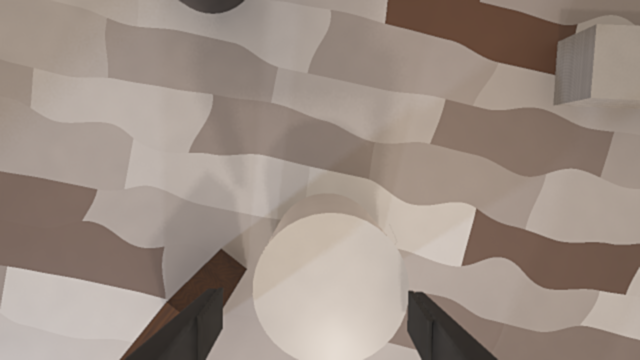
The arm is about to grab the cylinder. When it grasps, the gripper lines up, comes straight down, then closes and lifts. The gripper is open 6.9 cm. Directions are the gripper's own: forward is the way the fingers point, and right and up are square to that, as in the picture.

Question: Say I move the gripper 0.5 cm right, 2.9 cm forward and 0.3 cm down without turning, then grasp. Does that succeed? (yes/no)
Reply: yes
